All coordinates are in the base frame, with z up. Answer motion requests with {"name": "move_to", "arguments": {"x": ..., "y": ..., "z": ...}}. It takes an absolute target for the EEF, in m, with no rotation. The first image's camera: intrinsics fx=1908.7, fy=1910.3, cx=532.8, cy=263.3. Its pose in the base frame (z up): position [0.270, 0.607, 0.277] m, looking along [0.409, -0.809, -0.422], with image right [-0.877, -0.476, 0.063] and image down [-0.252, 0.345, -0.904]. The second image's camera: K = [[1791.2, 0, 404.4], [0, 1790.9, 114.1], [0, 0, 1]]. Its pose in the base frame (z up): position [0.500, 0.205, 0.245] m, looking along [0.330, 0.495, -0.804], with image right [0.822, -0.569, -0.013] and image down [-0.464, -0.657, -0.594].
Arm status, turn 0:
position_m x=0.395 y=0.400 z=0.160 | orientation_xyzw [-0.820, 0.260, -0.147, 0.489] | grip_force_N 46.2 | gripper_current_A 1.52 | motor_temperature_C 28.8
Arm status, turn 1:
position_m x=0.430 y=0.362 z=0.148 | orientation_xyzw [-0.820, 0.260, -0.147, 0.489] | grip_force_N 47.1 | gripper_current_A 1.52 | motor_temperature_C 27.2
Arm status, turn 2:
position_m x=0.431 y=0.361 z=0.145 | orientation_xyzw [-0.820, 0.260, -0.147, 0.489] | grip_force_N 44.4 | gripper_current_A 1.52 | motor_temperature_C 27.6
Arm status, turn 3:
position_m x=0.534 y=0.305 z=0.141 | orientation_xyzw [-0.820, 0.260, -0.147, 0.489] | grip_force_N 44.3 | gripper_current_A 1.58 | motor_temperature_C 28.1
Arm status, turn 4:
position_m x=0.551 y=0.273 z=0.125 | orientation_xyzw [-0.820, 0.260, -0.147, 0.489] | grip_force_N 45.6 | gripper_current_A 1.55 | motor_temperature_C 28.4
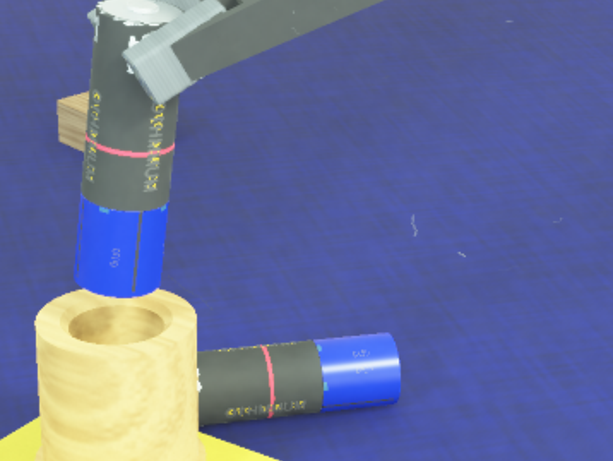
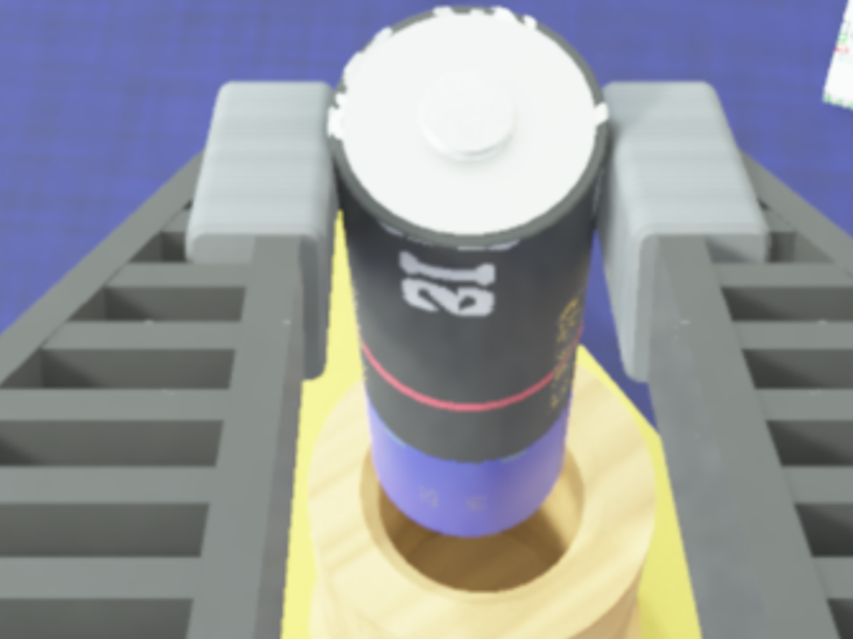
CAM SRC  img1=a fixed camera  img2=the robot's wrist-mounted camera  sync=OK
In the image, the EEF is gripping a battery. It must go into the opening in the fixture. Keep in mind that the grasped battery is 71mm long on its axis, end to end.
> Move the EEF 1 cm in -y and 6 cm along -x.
{"name": "move_to", "arguments": {"x": 0.491, "y": 0.263, "z": 0.125}}
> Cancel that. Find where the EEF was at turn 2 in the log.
x=0.431 y=0.361 z=0.145
